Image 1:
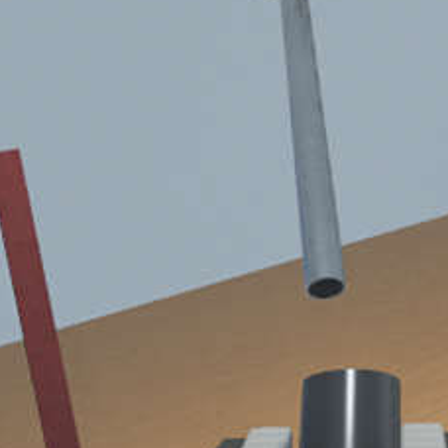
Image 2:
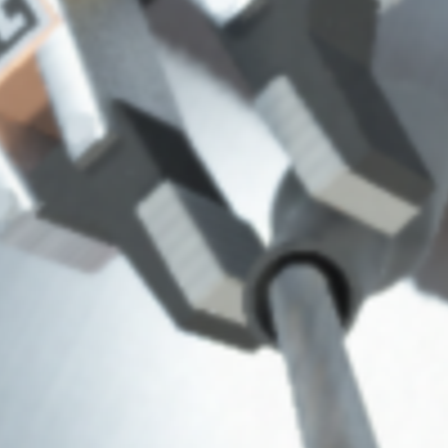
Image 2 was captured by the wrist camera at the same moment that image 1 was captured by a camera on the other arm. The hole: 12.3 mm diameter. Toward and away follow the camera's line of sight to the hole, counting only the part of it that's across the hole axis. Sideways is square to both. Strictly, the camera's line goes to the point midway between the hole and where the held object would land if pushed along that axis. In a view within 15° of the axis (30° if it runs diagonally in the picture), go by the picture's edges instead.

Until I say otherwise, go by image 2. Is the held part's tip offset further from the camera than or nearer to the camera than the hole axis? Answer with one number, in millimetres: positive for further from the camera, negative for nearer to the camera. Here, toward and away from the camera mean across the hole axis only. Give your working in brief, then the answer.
Image 2: tip at (299, 294), hole at (302, 299)
Image 1: tip at (326, 288), hole at (351, 384)
Let g be the gap along the axis, d the offset away from image 2's camera, and s the offset to the right in image 2
s ≈ -0.7 mm
In image 2 it looks -0.3 mm out along the axis: 0.28 g + 0.96 d + 0.01 s = -0.3
In image 1 it looks 14.7 mm out along the axis: 0.96 g - 0.06 d - 0.27 s = 14.7
Solving: g = 14.8 mm, d = -4.6 mm
Final answer: -4.6
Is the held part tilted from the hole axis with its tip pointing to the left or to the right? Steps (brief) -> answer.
Tip at (299, 294)
30 mm back along its center line: (320, 374)
If it were straight, that would be at (251, 371)
The difference has a component of 61.0 px to the right
At about 10.12 px/mm, that's 61.0 / 10.12 = 6.0 mm
Its tail end leans asin(6.0 / 30) = 12° that way, so its tip points to the left
Final answer: left
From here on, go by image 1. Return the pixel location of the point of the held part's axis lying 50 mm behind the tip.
(303, 82)
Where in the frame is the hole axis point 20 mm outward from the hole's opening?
(354, 263)
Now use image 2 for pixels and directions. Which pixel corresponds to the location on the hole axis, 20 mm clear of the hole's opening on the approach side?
(275, 345)
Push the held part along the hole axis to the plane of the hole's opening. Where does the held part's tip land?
(317, 264)
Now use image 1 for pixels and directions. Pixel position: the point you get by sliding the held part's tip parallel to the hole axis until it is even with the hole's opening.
(322, 381)
